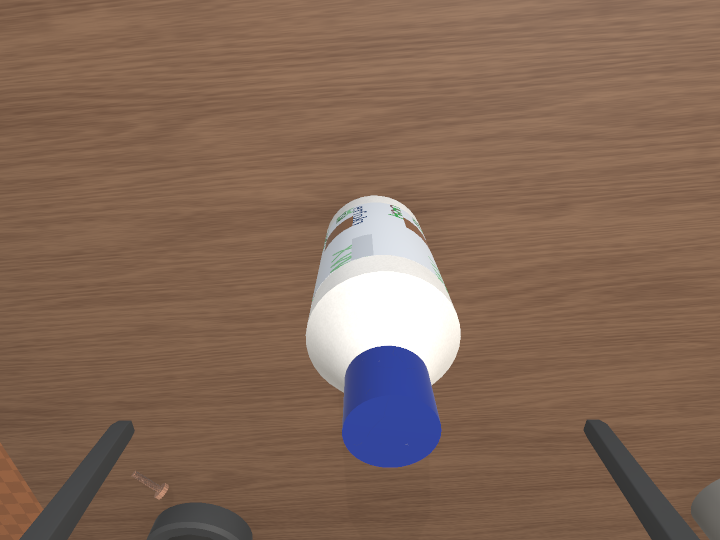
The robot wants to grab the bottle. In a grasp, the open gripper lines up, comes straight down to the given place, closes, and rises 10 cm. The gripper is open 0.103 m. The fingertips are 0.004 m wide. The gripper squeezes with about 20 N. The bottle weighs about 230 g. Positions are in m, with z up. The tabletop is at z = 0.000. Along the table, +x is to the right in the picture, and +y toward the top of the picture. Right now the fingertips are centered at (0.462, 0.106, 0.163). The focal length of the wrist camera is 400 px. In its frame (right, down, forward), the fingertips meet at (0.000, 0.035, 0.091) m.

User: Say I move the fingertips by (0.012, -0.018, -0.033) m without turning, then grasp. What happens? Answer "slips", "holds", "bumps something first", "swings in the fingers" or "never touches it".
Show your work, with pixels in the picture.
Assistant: Open fingertips: (236, 387) and (555, 387)
Their height above the table: 0.129 m
Way in: clear.
The fingers overlap it by 0.018 m from their tips.
Width at the pads: 0.027 m
Once gripped, the pads press on it head-on.
Weight: about 230 g
Center of mass: (378, 289), 0.001 m horizontally from the middle of where it's gripped
The pads can hold that.
Answer: holds
